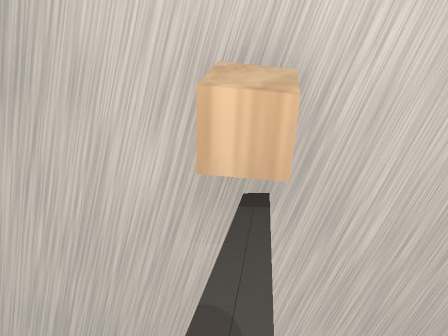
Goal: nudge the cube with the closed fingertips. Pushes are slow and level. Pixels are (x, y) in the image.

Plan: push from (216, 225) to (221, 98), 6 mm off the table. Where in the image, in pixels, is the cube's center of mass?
(250, 116)

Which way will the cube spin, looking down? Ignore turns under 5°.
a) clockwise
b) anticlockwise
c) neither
a
